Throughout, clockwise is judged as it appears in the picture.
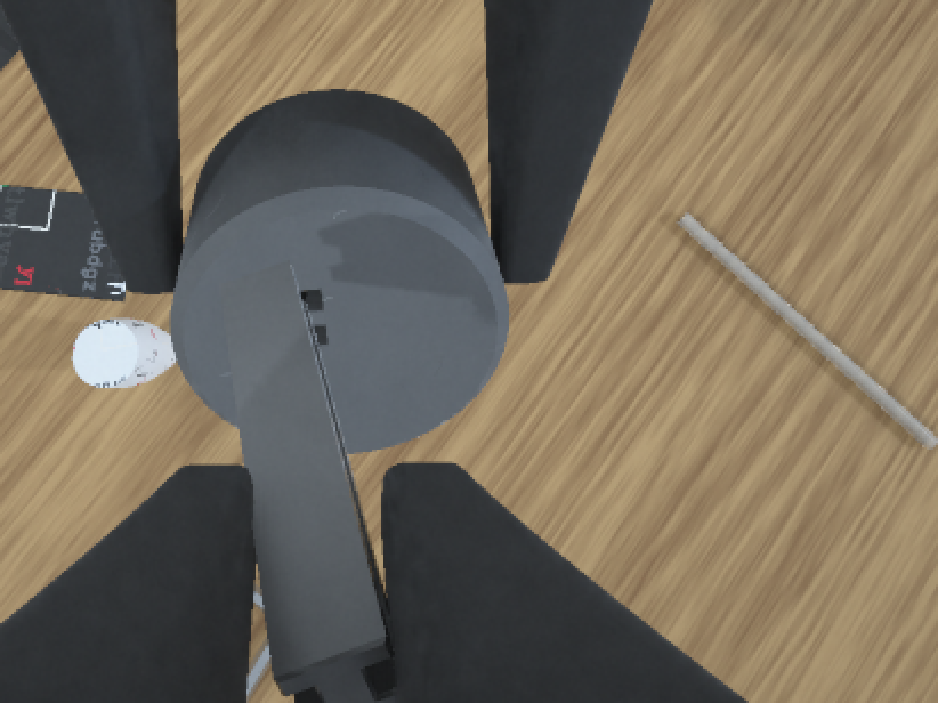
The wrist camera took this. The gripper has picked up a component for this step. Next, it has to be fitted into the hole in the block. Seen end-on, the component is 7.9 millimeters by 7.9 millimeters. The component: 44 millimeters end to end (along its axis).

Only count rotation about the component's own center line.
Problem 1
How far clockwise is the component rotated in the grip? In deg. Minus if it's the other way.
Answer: -16
